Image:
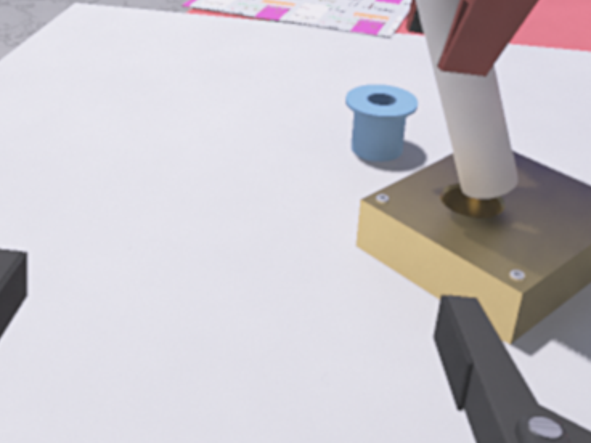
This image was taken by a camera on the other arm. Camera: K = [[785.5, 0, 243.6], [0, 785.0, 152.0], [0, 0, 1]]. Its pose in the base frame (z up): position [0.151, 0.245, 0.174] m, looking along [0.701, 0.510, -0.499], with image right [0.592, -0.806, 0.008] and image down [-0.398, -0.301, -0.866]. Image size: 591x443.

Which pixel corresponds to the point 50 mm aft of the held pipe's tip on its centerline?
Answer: x=460, y=54
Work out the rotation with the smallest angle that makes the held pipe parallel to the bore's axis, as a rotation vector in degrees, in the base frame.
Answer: [18, 8, 0]
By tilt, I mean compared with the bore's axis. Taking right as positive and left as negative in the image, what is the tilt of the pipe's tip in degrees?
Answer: 19°
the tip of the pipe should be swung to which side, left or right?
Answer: left
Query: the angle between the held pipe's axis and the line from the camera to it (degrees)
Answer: 59°
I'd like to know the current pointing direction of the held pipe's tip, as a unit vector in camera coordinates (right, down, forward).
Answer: [0.32, 0.86, 0.41]
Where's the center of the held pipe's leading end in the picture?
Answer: x=489, y=183
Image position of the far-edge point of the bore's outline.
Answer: x=475, y=185
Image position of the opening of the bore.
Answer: x=472, y=199
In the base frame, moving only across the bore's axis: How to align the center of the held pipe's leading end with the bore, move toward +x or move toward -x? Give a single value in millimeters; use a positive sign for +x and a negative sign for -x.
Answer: -4.0
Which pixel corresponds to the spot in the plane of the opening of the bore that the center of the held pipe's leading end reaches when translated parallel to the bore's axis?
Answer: x=486, y=198
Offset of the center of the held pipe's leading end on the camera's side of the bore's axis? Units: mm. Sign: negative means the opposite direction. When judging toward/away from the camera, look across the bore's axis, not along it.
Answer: -2.7
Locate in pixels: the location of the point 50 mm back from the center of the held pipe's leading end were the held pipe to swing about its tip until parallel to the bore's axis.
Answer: x=515, y=51
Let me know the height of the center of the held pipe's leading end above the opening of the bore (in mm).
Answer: 6.4 mm
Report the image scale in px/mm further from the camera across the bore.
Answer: 1.5
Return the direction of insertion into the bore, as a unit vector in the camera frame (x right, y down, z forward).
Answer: [-0.01, 0.87, 0.50]
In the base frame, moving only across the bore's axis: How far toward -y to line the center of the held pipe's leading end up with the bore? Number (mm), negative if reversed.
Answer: -3.8
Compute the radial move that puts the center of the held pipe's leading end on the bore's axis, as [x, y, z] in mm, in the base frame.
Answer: [-4.0, 3.8, 0.0]
